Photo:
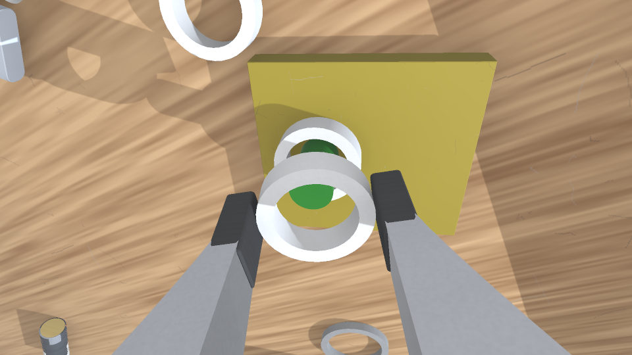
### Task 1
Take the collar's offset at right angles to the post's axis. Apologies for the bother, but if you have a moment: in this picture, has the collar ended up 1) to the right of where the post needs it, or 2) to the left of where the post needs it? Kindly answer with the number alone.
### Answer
1
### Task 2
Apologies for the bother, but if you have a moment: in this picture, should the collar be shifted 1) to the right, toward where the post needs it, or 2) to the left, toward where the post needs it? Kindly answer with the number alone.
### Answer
2
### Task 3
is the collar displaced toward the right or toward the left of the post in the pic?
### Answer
toward the right
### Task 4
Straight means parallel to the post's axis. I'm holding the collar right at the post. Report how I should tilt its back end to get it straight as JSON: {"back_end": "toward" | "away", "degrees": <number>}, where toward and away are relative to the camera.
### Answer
{"back_end": "away", "degrees": 3}
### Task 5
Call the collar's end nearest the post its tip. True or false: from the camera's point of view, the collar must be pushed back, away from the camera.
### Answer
True
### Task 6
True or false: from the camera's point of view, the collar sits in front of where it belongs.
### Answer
True
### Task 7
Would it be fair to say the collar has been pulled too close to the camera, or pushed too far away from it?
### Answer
pulled
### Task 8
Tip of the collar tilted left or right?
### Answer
Left
